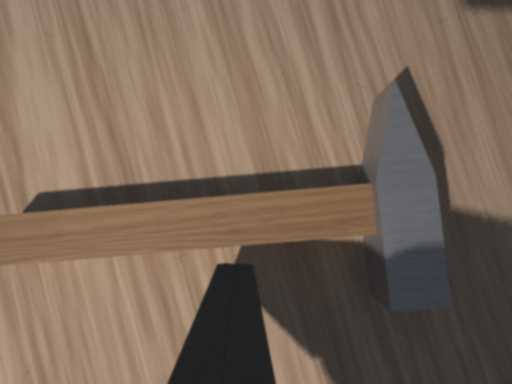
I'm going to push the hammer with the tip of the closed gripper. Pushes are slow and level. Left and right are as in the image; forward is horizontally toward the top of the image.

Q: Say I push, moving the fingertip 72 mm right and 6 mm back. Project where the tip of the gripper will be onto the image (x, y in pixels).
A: [407, 287]

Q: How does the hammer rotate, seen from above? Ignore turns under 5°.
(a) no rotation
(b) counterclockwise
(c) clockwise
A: b
